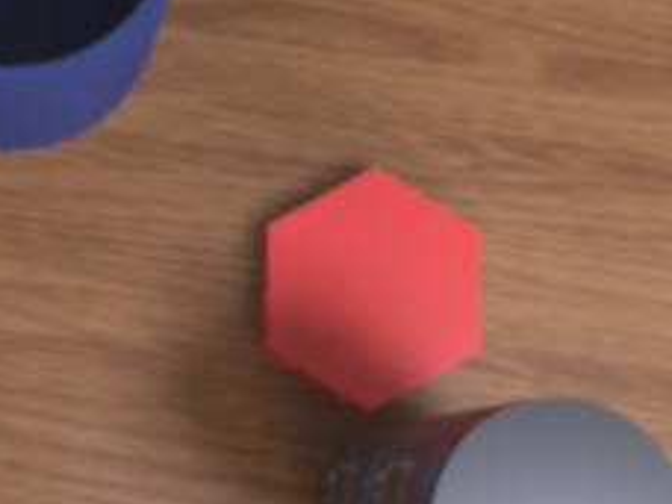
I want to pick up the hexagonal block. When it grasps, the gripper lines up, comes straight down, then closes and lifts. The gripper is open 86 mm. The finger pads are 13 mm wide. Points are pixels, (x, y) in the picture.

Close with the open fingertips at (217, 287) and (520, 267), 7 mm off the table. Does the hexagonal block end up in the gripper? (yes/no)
yes
